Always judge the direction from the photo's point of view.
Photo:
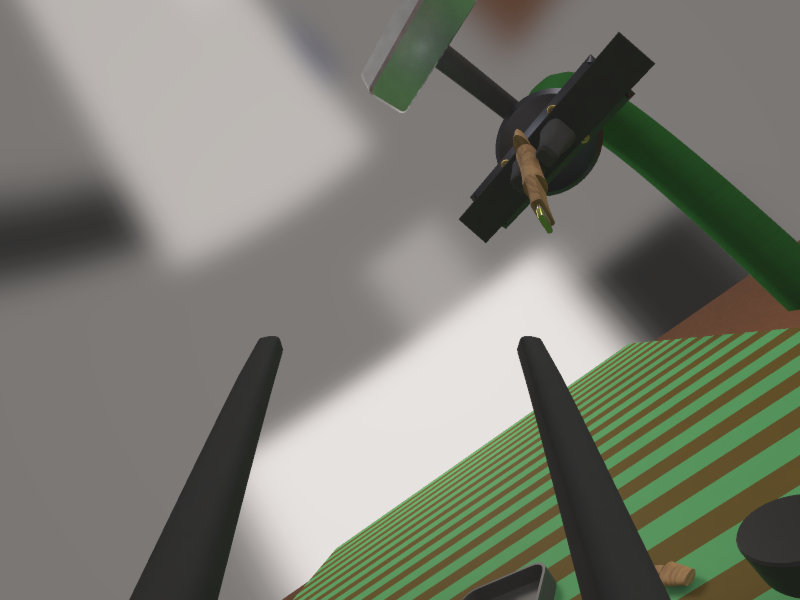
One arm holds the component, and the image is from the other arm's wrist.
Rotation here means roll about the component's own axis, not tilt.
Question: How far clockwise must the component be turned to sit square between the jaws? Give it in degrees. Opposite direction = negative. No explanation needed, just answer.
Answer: -18

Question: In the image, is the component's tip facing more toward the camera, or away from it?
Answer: Toward
